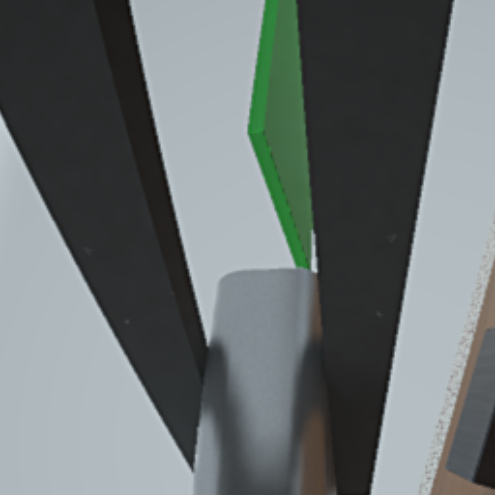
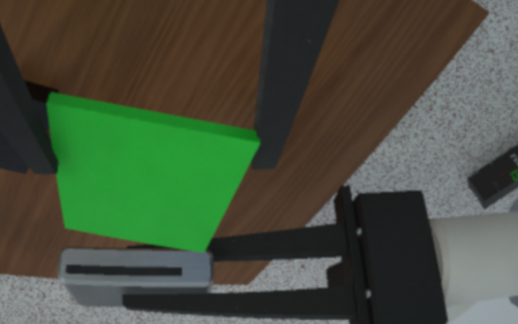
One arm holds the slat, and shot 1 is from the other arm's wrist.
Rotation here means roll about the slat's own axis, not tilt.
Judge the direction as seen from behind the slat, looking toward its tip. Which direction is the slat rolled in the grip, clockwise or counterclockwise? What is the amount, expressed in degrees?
clockwise, 7 degrees
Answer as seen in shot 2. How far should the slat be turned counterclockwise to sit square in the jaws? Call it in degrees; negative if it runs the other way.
7
